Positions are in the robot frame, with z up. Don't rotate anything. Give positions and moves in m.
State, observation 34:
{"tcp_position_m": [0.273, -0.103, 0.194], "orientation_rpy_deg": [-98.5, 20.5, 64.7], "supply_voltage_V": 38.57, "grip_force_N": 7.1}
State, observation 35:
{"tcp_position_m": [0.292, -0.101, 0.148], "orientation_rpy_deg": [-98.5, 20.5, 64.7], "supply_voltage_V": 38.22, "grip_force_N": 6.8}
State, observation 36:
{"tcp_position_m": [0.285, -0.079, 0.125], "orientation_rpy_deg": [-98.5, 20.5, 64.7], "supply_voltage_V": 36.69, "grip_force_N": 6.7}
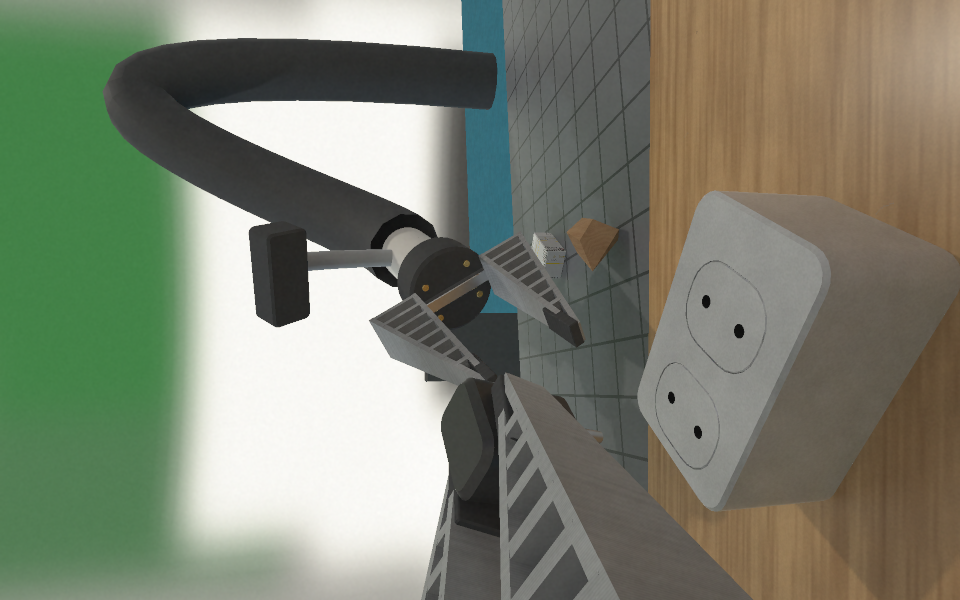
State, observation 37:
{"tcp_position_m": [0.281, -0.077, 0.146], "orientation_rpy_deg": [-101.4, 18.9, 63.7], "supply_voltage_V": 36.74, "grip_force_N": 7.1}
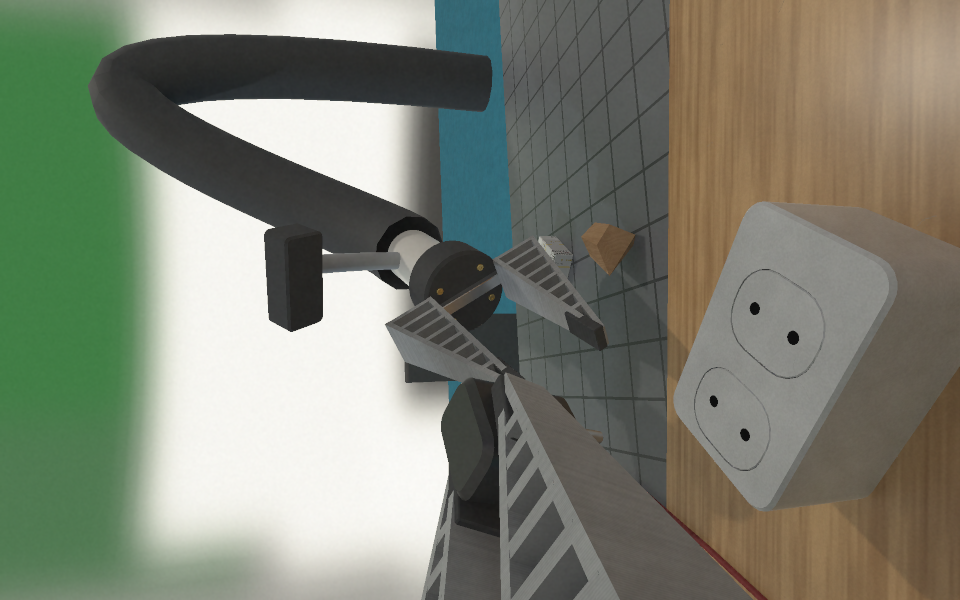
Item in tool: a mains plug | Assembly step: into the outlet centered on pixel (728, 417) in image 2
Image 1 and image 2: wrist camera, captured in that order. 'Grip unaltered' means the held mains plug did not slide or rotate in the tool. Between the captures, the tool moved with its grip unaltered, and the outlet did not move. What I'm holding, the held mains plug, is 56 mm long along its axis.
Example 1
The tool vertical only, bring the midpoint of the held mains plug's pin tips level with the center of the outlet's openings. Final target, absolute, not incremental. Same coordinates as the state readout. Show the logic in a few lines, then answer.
Now at [0.281, -0.077, 0.146]
Move by [0.000, 0.000, -0.059]
x: 0.281 + 0.000 = 0.281
y: -0.077 + 0.000 = -0.077
z: 0.146 - 0.059 = 0.087
Final answer: [0.281, -0.077, 0.087]

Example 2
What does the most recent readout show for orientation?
[-101.4, 18.9, 63.7]
